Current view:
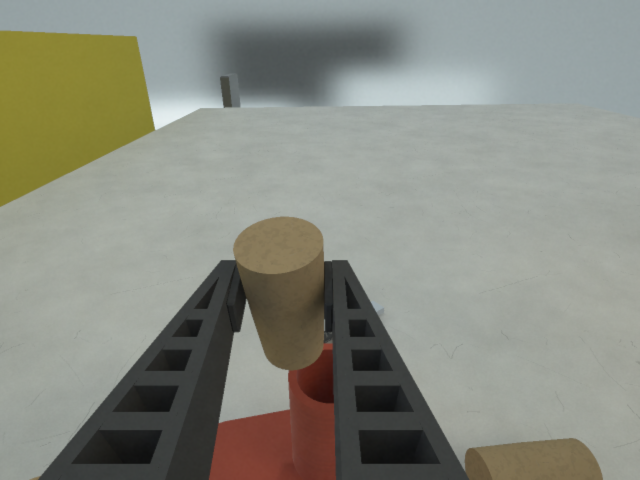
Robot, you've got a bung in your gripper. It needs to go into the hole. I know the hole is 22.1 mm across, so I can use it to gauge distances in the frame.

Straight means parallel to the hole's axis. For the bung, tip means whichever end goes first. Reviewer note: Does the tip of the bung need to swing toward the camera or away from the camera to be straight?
The tip needs to swing 7° toward the camera.
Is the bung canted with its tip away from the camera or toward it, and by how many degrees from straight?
Tip away from the camera, 7°
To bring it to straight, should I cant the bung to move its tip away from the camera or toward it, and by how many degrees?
Tip toward the camera, 7°
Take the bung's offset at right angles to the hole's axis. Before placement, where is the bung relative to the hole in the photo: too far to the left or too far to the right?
It's too far to the left.
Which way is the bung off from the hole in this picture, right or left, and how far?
Left, 11.5 mm
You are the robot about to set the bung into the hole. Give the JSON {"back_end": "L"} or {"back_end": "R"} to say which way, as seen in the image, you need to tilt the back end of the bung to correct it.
{"back_end": "R"}
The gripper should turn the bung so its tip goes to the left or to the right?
So the tip goes to the left.
